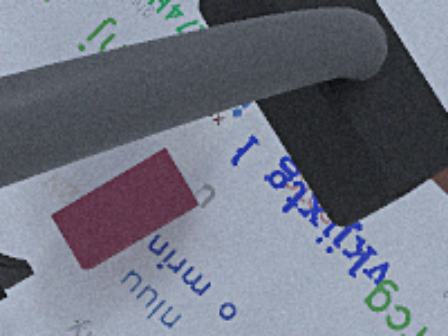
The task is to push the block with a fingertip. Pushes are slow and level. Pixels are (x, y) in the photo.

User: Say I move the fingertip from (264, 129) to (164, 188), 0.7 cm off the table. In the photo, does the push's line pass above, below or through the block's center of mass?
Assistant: Through it

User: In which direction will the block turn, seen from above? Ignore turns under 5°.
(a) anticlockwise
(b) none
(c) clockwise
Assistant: b
